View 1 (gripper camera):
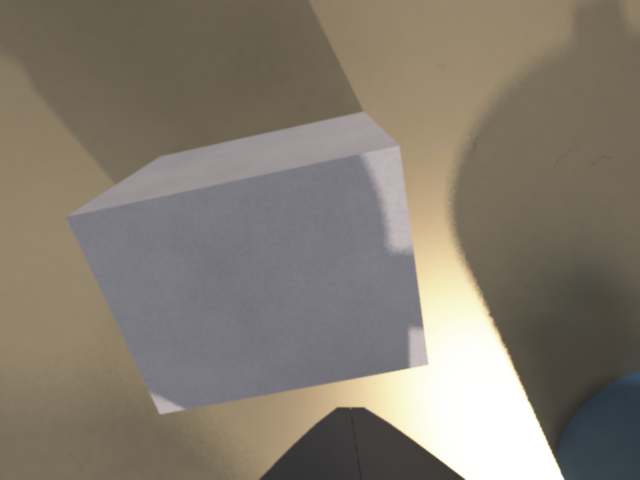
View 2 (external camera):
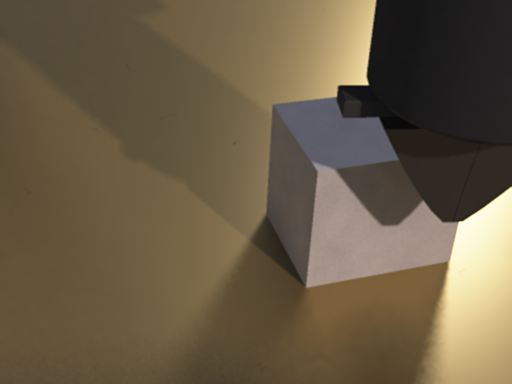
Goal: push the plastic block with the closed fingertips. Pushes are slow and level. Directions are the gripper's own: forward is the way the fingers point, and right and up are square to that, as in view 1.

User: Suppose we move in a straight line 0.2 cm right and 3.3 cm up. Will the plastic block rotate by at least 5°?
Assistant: Yes.
